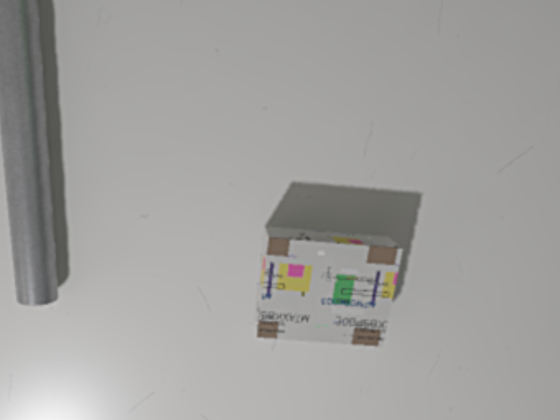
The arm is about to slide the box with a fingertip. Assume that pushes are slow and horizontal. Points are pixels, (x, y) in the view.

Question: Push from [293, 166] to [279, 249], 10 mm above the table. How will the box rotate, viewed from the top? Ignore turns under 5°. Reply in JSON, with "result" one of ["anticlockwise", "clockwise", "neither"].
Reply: {"result": "anticlockwise"}

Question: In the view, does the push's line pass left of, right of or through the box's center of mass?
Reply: Left of it

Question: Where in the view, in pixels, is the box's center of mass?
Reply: [323, 286]

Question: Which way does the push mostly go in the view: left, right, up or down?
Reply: down
